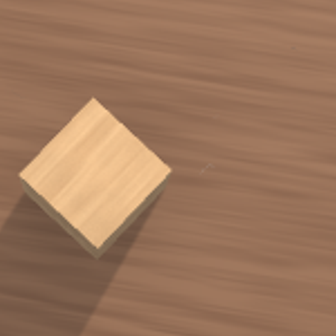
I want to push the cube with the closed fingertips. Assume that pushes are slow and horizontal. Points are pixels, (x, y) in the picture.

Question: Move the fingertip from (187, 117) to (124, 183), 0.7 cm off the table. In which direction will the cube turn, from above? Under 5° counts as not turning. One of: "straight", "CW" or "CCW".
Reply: CW
